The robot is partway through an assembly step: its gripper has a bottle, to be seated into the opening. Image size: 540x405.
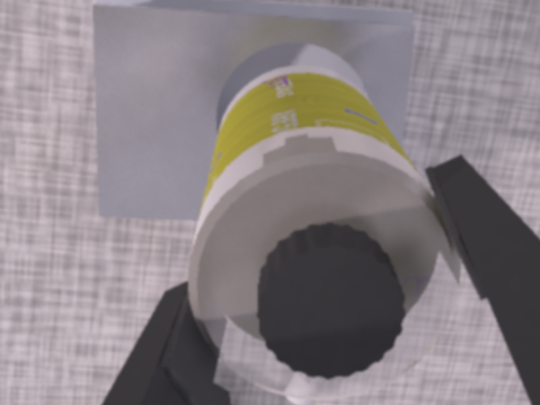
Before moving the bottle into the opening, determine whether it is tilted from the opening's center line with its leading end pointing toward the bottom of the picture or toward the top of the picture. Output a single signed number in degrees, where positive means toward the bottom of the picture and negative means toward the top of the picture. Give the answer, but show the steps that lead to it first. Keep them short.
Leading end at (300, 146)
50 mm back along its center line: (309, 193)
If it were straight, that would be at (307, 194)
The difference has a component of 1.8 px toward the top of the picture
At about 3.33 px/mm, that's 1.8 / 3.33 = 0.5 mm
Its rear end leans asin(0.5 / 50) = 1° that way, so its leading end points toward the bottom of the picture
Answer: +1
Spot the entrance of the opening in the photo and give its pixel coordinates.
(294, 121)
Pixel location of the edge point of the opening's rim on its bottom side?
(295, 194)
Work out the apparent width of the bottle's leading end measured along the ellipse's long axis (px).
153 px
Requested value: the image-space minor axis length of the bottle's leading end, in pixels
147 px
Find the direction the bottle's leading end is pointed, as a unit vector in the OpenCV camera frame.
[-0.08, -0.32, 0.94]
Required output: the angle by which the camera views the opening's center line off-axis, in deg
14°
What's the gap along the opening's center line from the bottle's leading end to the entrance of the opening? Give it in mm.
Unclear when looking along the axis: roughly 24 to 53 mm. A look from the side would help.
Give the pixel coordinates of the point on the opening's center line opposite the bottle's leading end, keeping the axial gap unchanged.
(296, 140)
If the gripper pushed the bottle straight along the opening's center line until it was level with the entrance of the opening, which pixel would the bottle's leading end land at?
(298, 127)
